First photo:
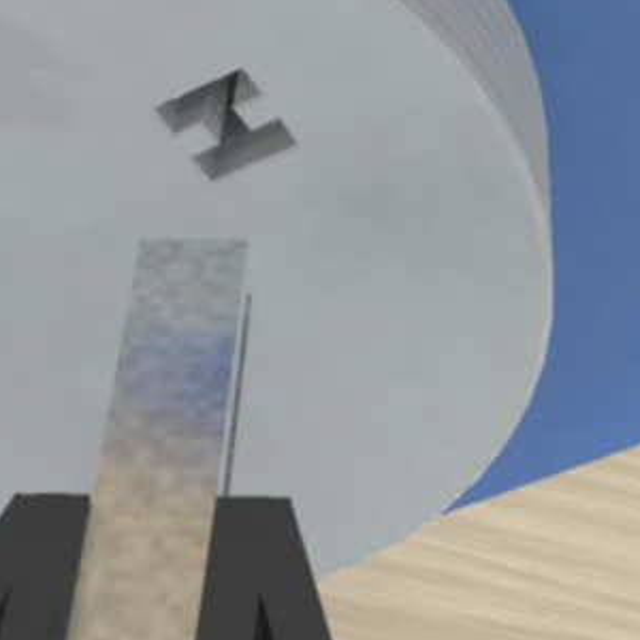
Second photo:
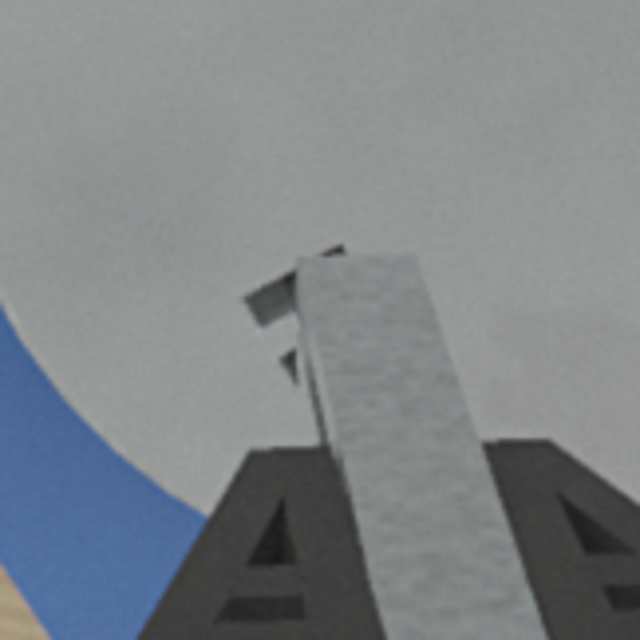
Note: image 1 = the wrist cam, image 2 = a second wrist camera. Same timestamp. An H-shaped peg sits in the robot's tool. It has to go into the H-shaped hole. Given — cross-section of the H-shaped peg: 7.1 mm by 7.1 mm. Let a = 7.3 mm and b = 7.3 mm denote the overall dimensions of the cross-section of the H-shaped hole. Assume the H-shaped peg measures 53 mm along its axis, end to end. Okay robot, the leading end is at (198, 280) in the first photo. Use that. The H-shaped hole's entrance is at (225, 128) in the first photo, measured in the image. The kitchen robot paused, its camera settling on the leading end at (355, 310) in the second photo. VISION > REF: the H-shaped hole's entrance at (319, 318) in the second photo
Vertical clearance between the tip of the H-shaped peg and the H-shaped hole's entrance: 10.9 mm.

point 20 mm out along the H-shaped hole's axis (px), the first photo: (196, 319)
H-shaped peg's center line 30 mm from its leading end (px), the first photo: (147, 625)
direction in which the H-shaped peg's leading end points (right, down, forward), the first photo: [-0.01, -0.70, 0.72]
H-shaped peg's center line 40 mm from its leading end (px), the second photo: (438, 619)
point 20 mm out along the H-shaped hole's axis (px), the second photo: (351, 442)
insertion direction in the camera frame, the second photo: [-0.02, -0.37, 0.93]
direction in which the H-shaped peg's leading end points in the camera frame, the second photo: [-0.01, -0.38, 0.92]
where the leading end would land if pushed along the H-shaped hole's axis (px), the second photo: (337, 249)
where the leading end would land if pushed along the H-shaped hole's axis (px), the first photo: (214, 180)
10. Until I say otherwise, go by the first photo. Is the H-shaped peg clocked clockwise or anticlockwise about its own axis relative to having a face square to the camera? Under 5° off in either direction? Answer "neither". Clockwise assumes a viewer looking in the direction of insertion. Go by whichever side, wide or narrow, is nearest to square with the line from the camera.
anticlockwise
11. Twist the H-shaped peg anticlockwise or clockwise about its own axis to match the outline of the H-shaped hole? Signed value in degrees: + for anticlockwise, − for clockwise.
+29
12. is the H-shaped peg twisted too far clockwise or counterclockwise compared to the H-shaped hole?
clockwise
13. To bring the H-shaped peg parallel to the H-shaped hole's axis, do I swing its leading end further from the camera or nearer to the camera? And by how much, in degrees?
0°
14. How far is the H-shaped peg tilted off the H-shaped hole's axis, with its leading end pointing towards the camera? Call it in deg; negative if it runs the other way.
0
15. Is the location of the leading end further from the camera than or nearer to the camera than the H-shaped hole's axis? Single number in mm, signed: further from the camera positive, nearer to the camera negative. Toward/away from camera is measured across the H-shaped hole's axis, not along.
+5
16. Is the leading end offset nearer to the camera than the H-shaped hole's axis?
no
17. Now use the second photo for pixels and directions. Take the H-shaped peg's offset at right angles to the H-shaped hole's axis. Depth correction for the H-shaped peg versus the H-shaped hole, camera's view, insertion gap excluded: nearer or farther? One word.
farther
